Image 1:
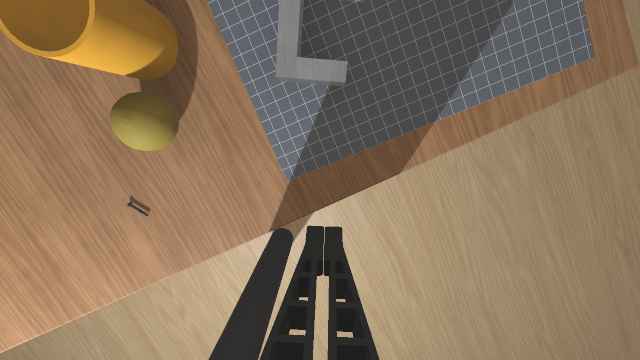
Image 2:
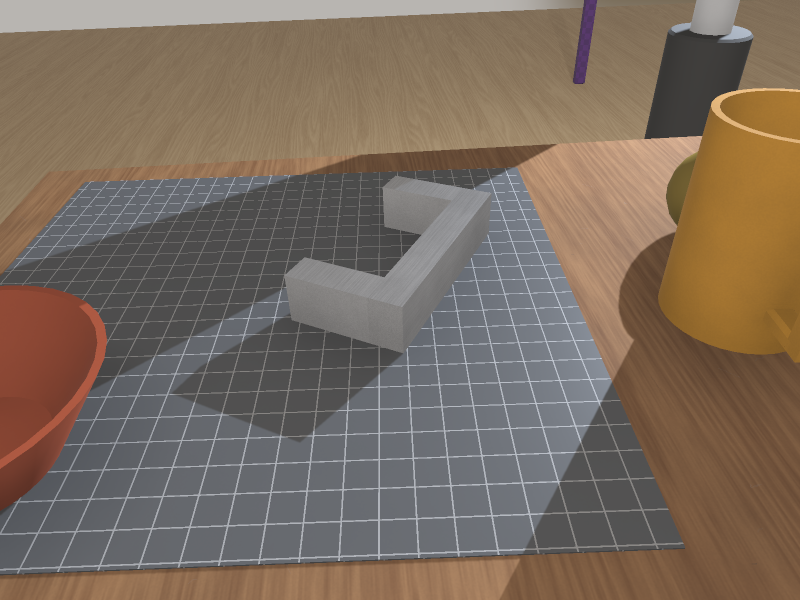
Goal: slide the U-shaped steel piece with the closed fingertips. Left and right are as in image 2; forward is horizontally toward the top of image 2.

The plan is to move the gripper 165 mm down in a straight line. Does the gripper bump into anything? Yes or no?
No
